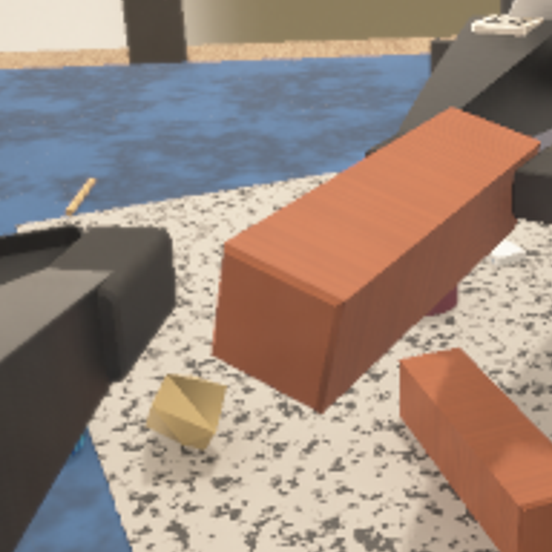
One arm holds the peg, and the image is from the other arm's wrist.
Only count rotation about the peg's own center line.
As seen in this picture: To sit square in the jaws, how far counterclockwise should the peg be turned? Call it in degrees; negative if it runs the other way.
14.6

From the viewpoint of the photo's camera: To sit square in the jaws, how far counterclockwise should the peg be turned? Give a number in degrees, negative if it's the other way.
14.6
